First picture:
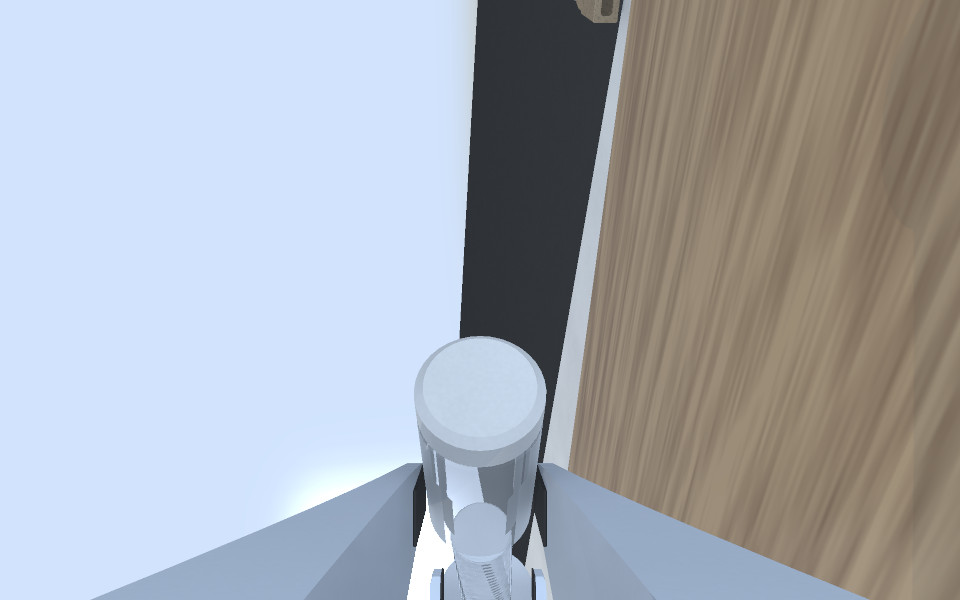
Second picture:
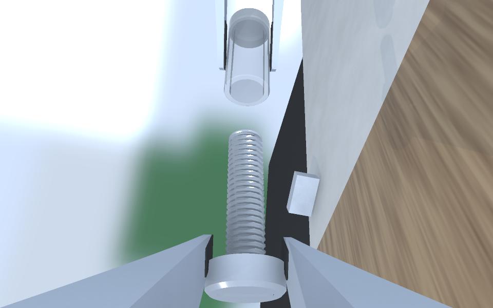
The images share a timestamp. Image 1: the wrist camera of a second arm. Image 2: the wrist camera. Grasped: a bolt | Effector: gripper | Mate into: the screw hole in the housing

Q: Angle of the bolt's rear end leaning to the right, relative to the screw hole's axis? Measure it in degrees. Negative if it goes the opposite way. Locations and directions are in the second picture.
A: 2
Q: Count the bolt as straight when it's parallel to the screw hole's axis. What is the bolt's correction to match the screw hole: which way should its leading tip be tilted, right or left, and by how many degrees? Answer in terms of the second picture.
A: Right, 2 degrees
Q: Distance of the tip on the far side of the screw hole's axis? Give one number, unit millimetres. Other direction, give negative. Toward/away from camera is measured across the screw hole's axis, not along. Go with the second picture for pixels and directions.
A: 4
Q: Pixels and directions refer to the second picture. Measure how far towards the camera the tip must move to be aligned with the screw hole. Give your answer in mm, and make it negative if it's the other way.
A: 4
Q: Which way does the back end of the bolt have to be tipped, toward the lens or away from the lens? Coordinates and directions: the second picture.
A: Toward the lens
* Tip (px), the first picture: [480, 531]
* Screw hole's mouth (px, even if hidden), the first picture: [479, 506]
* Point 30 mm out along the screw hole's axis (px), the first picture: [479, 553]
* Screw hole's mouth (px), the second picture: [246, 91]
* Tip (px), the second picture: [245, 138]
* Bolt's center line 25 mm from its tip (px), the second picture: [245, 186]
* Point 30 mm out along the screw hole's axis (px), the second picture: [244, 141]
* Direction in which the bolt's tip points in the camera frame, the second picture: [0.00, -0.85, 0.53]
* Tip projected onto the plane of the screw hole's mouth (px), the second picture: [247, 97]
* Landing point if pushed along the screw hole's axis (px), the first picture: [481, 489]
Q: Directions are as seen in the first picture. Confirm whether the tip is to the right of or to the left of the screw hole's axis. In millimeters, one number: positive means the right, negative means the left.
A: 0
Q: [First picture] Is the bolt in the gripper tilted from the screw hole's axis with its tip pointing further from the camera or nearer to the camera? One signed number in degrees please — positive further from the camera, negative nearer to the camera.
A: -2
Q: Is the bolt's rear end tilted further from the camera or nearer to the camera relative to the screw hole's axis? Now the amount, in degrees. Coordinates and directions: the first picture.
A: 2° further
